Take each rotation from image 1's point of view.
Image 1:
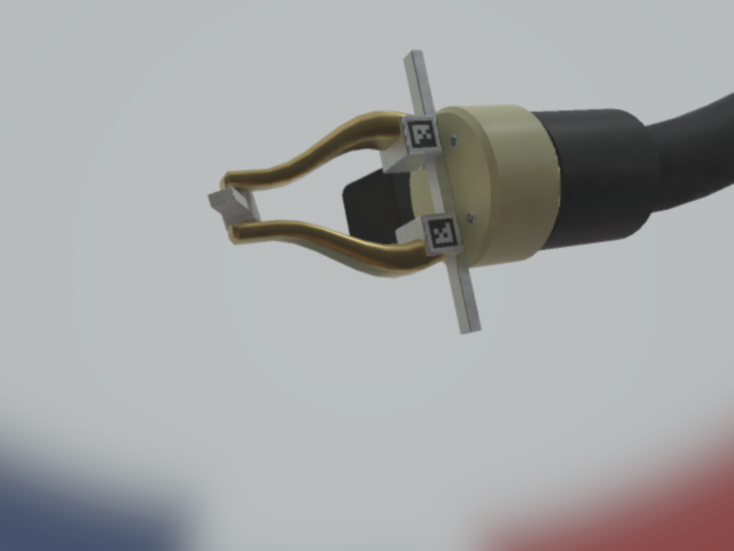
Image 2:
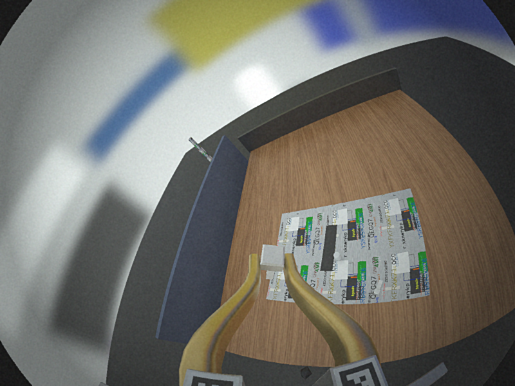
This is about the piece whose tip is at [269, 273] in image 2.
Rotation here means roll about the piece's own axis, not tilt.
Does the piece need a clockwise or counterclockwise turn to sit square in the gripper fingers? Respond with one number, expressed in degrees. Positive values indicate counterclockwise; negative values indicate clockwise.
-7
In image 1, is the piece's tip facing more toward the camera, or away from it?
toward
